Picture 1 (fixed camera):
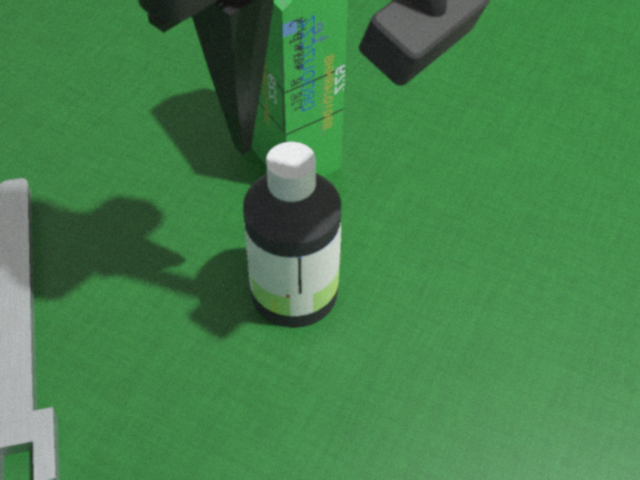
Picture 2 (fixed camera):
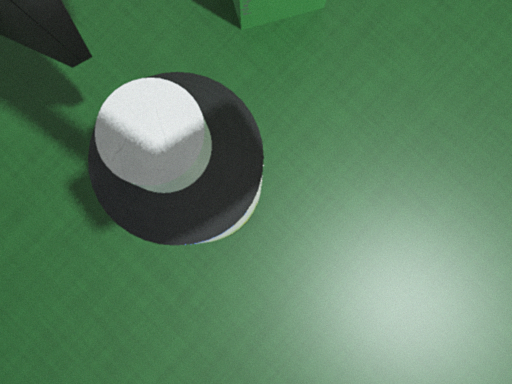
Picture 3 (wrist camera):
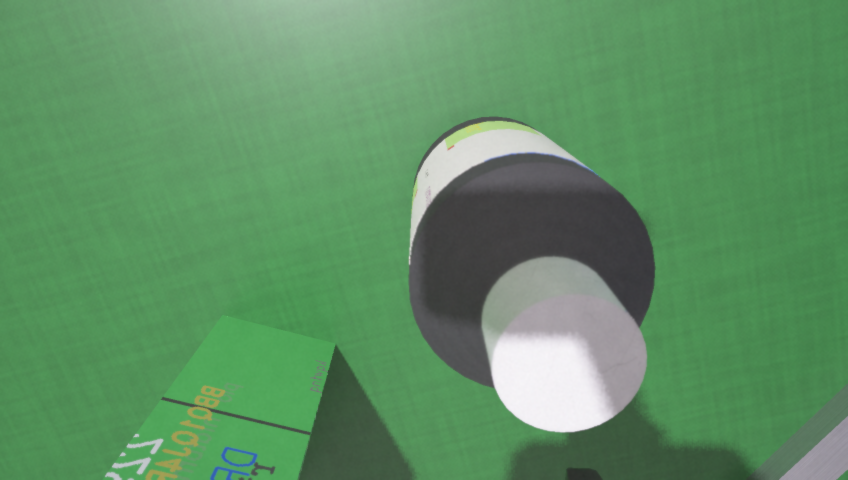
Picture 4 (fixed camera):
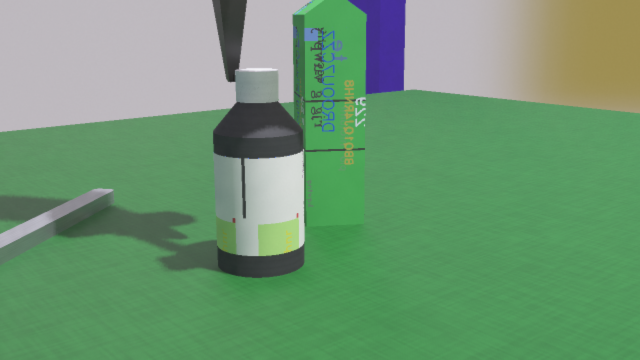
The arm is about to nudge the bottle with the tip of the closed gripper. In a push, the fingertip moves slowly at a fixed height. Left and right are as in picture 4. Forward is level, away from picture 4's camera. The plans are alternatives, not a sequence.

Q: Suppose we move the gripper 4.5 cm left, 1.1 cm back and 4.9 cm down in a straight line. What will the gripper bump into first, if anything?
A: Nothing

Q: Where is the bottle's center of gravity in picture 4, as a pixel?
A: (259, 185)

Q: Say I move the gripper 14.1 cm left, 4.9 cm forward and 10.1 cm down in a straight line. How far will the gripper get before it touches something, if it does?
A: All the way
